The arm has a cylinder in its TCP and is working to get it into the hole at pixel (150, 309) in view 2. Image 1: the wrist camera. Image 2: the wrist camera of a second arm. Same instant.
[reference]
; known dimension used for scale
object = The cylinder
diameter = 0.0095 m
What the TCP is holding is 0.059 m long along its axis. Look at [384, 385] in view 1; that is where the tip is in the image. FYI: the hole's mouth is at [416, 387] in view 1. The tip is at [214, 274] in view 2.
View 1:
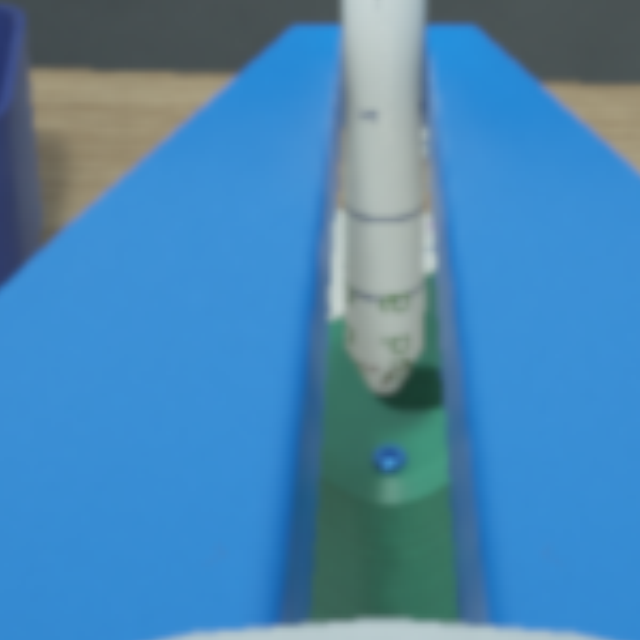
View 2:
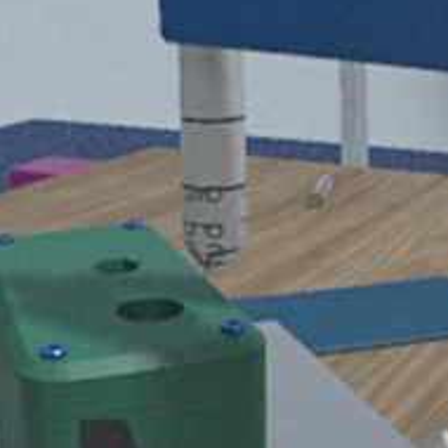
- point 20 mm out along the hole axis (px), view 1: [411, 247]
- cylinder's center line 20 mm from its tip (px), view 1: [384, 232]
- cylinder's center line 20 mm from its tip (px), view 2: [212, 142]
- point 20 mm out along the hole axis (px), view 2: [144, 189]
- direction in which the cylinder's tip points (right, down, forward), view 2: [0.04, 0.99, 0.15]
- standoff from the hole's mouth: 8.7 mm
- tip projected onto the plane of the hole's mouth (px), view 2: [215, 328]
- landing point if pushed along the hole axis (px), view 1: [386, 449]
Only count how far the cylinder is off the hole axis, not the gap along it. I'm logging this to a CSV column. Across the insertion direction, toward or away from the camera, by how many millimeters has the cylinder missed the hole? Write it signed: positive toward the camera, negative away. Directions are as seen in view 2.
9.7
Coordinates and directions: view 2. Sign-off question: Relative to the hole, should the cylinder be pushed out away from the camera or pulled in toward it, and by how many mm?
Out away from the camera, 9.7 mm
